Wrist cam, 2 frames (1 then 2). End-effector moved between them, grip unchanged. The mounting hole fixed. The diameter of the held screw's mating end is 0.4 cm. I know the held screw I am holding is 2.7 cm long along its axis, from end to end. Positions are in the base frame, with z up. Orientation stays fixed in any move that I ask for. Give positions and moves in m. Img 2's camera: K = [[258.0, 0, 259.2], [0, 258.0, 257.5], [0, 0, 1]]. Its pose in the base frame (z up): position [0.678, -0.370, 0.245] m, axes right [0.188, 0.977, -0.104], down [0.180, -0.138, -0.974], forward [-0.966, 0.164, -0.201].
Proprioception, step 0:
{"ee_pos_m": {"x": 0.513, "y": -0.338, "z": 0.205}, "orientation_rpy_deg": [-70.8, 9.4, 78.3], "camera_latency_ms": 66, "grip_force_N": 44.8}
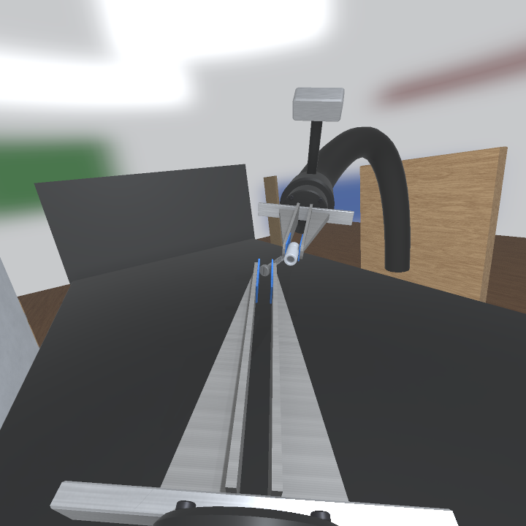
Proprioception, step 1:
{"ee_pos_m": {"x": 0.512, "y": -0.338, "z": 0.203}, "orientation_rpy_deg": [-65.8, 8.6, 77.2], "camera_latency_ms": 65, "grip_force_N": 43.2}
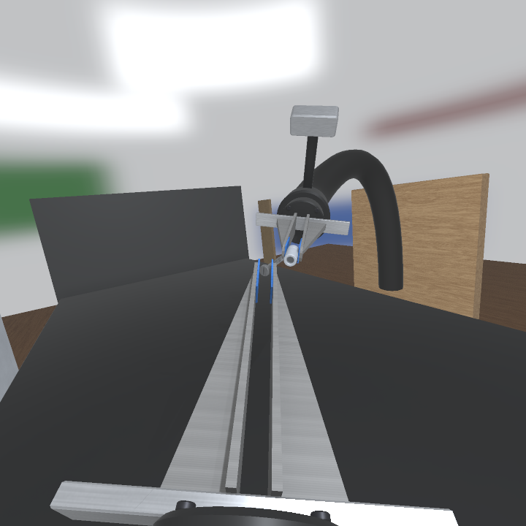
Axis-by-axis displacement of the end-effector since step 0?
{"x": -0.001, "y": 0.000, "z": -0.002}
